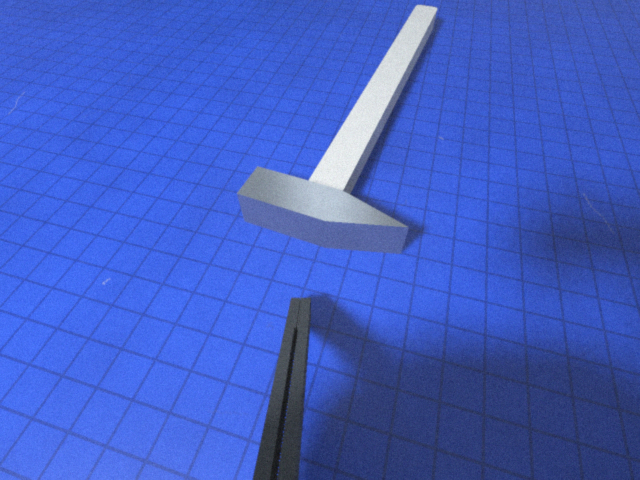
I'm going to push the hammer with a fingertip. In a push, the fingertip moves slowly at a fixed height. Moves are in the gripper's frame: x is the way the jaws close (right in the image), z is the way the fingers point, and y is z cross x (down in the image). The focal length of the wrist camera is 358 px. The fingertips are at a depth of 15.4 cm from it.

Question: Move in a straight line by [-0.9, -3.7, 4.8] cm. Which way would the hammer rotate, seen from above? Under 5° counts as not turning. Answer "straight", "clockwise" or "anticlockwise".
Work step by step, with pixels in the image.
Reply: The push goes from [301, 307] to [289, 203].
In the image, it goes mostly up.
The center of mass is at [325, 183]. Projected to the push's height, it's at [325, 189].
The push's line passes left of the center of mass.
Pushing up, left of the center of mass, turns it clockwise.
Answer: clockwise

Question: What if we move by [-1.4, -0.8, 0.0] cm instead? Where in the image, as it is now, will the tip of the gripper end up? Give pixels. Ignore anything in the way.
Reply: [267, 289]
